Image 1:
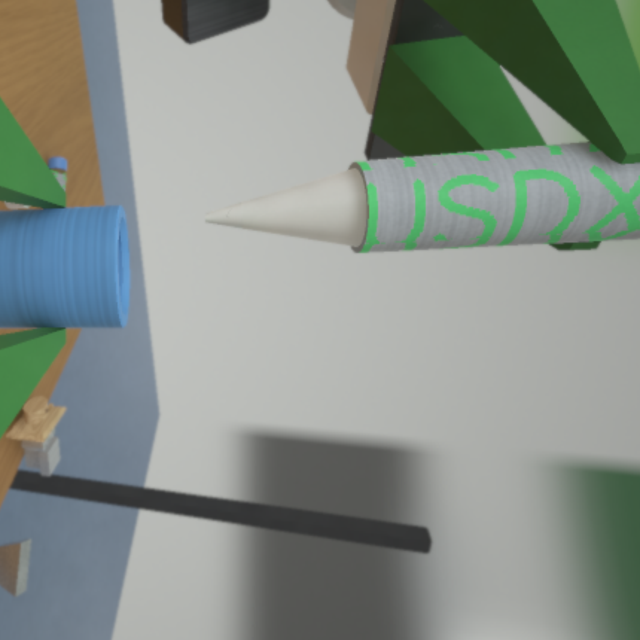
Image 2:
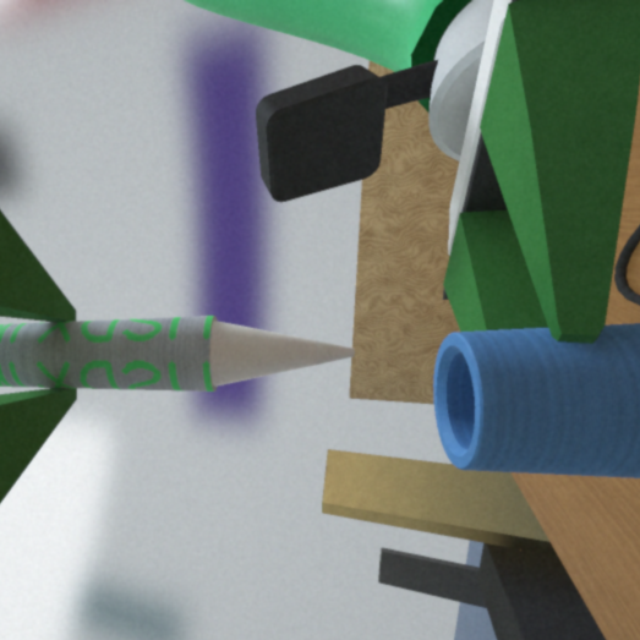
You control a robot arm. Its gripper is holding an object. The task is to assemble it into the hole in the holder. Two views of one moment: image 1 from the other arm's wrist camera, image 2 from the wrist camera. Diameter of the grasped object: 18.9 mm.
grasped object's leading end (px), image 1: x=205, y=218
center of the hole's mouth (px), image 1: x=124, y=266
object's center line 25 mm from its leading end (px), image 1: x=328, y=209
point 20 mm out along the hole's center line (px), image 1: x=211, y=264
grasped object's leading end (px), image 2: x=353, y=352
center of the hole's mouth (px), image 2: x=453, y=400
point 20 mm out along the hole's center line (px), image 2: x=347, y=400
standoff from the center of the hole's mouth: 0.019 m
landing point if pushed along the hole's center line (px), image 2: x=457, y=348
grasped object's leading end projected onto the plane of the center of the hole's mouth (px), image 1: x=120, y=221
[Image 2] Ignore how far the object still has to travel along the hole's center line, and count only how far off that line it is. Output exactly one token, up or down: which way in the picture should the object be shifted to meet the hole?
down
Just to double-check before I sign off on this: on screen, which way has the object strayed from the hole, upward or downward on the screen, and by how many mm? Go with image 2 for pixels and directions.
Upward, 11 mm
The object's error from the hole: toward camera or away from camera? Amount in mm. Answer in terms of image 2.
Toward camera, 4 mm.
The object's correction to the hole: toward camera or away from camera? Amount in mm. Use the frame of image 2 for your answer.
Away from camera, 4 mm.
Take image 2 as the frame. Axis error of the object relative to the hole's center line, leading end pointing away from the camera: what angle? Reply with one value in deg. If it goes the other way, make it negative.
0
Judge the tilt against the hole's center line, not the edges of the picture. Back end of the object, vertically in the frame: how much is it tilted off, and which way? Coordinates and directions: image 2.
2°, up
